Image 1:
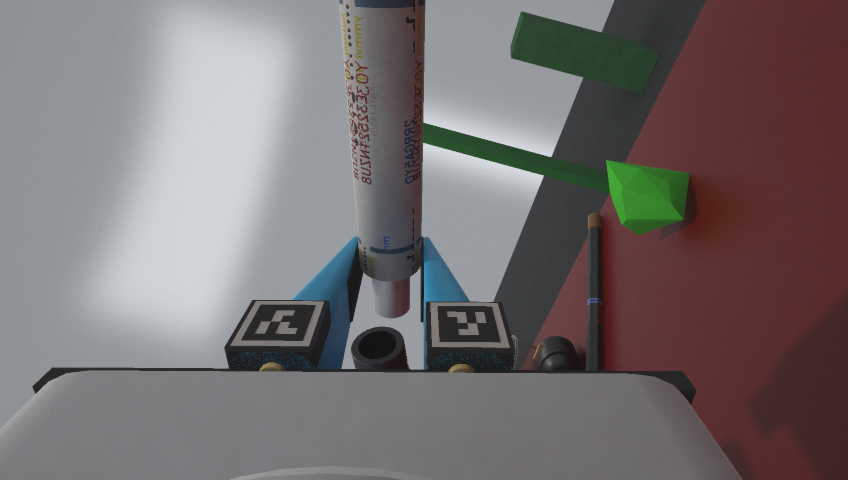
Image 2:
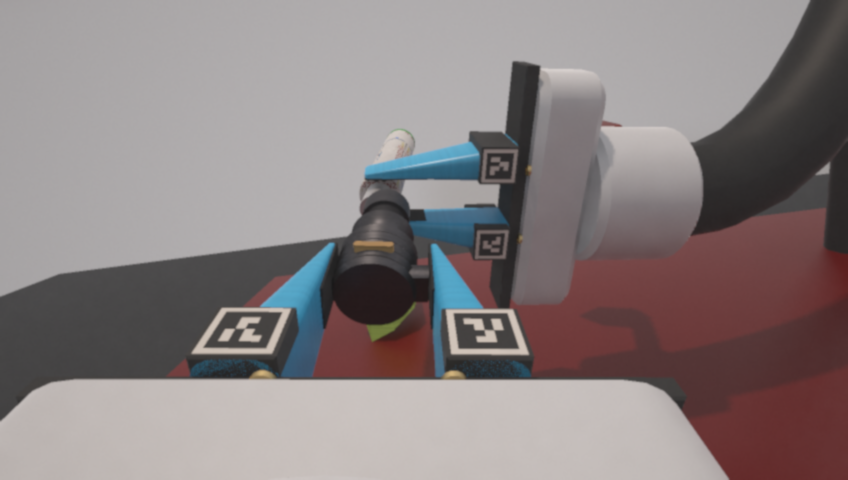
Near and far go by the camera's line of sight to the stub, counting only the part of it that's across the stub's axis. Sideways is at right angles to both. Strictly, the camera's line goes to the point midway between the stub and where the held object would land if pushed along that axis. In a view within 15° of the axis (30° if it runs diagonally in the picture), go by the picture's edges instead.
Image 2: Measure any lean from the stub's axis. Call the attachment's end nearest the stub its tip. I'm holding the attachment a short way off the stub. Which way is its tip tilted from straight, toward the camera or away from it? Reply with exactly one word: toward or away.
toward
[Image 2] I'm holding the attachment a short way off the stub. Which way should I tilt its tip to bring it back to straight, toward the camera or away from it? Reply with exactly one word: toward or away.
away
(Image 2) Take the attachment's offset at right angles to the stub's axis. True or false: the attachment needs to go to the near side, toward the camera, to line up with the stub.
False
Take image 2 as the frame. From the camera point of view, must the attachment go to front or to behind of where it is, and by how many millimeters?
To behind, 7 mm
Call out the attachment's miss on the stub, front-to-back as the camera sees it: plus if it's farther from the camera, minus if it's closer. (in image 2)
-7 mm
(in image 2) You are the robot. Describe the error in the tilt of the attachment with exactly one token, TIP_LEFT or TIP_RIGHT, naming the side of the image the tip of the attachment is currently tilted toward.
TIP_LEFT
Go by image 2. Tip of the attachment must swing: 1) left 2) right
2
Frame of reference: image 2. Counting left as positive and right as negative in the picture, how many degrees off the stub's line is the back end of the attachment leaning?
-4°
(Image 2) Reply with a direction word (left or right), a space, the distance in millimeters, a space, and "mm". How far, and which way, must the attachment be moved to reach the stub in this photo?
left 5 mm
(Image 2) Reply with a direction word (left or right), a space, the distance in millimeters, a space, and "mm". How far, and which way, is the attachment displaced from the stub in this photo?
right 5 mm
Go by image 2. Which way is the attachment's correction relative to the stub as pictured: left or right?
Left
